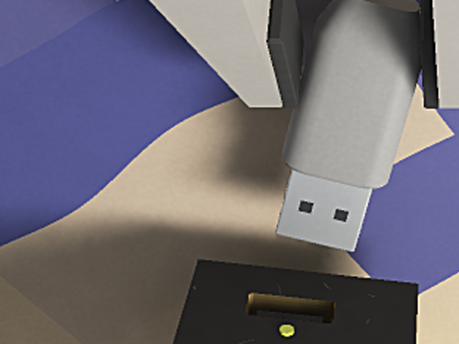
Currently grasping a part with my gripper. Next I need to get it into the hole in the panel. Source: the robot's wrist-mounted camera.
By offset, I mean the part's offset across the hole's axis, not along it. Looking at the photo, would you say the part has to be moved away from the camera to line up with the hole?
No
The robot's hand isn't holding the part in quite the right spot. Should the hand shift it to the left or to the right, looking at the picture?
It should shift it to the left.
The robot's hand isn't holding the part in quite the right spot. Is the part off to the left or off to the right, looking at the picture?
It's off to the right.
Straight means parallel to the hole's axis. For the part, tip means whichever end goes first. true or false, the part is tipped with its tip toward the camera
true
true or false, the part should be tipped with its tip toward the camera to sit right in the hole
false
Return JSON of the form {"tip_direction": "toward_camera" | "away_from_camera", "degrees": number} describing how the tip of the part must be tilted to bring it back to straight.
{"tip_direction": "away_from_camera", "degrees": 4}
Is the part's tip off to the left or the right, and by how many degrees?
The left, 8°
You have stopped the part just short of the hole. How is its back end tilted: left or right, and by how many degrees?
Right, 8°
